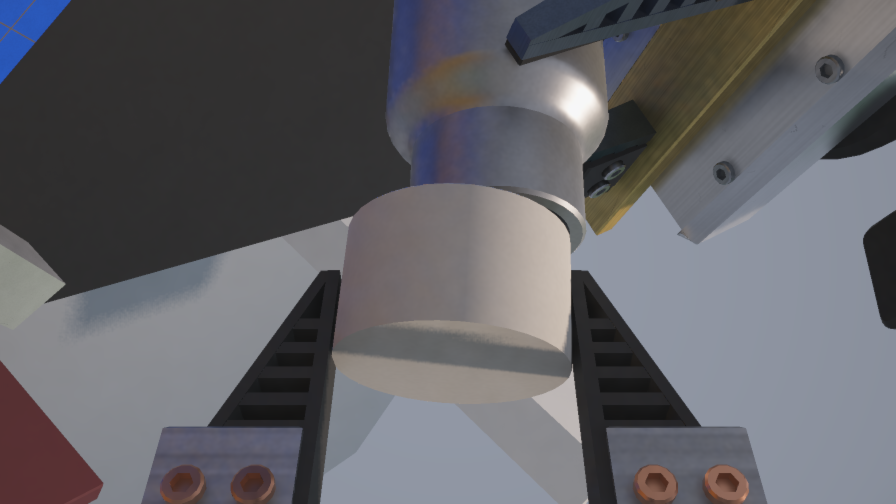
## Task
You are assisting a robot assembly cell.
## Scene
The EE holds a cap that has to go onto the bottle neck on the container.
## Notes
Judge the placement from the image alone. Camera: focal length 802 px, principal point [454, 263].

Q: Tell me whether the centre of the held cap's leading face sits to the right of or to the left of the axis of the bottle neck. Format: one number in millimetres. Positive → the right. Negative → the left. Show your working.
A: Leading end at [458, 242], bottle neck at [496, 237]
Gap along the axis ≈ 4.6 mm
Pushed straight on, it lands at [459, 215]
Its miss has a component of 37.2 px to the left
Scale that way ≈ 6.42 px/mm
Offset = 37.2 / 6.42 = 5.8 mm
So: -5.8
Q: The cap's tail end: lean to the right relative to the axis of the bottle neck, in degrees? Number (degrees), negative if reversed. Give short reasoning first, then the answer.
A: Leading end at [458, 242]
10 mm back along its center line: [455, 303]
If it were straight, that would be at [457, 303]
The difference has a component of 2.3 px to the left
At about 6.94 px/mm, that's 2.3 / 6.94 = 0.3 mm
Its tail end leans asin(0.3 / 10) = 2° that way, so its leading end points to the right
So: -2
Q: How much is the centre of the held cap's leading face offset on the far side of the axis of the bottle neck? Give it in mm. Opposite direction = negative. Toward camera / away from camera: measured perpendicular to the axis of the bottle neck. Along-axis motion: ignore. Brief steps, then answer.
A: Leading end at [458, 242], bottle neck at [496, 237]
Gap along the axis ≈ 4.6 mm
Pushed straight on, it lands at [459, 215]
Its miss has a component of 20.8 px nearer to the camera
Scale that way ≈ 3.19 px/mm
Offset = 20.8 / 3.19 = 6.5 mm
So: -6.5
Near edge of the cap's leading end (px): [456, 182]
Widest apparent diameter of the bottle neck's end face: 171 px
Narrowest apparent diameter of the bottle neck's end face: 83 px
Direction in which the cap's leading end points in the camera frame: [0.06, -0.89, 0.46]
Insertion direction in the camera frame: [0.02, -0.89, 0.46]
